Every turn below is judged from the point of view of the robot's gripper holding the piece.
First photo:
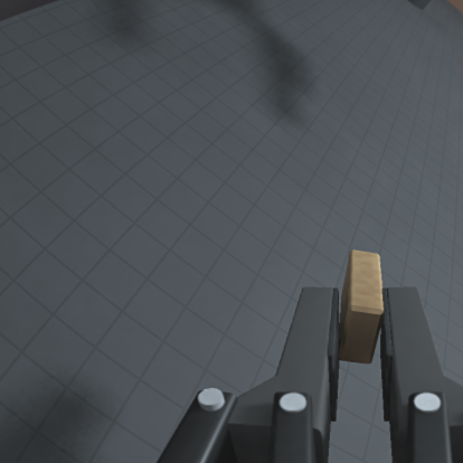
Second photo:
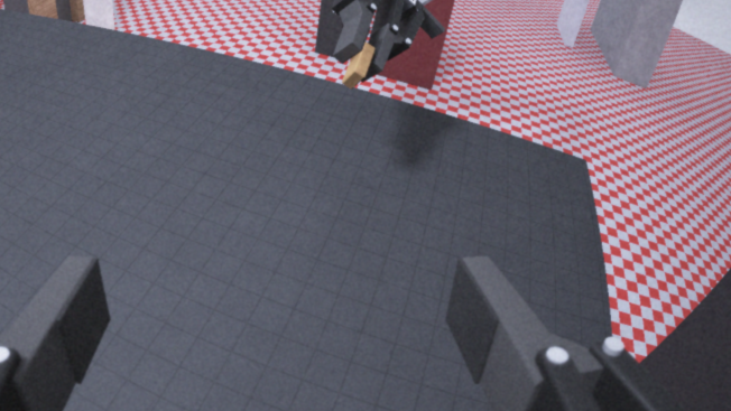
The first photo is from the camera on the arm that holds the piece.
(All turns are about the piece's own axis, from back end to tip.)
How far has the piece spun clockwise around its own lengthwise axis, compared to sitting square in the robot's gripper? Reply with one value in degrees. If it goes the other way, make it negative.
10
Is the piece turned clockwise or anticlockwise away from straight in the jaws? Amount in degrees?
clockwise, 10°
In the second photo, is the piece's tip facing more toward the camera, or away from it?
toward
